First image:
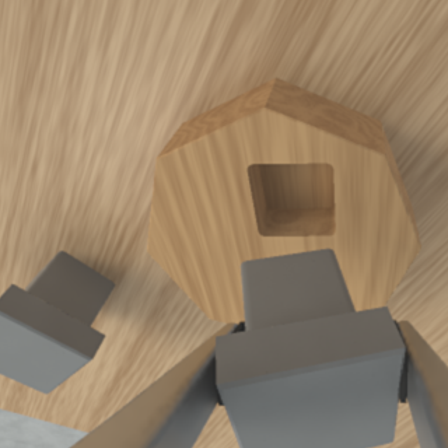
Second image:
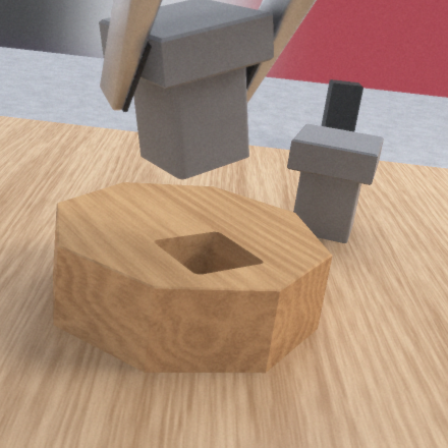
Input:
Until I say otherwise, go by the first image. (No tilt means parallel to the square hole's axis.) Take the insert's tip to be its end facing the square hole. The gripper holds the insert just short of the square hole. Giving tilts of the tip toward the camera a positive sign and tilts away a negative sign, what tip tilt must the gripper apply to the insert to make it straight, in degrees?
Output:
+2.9°
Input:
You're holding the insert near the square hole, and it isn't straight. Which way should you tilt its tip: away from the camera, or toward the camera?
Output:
toward
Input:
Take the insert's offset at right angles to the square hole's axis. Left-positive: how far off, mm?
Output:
-4.2 mm
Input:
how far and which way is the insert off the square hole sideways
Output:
4.2 mm right
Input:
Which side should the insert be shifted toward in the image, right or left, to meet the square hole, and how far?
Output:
Left, 4.2 mm
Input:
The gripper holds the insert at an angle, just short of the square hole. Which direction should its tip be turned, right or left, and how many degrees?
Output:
Right, 12.8 degrees
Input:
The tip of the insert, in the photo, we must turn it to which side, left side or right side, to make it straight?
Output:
right
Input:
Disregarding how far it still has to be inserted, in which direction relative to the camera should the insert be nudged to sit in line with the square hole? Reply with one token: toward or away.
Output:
toward
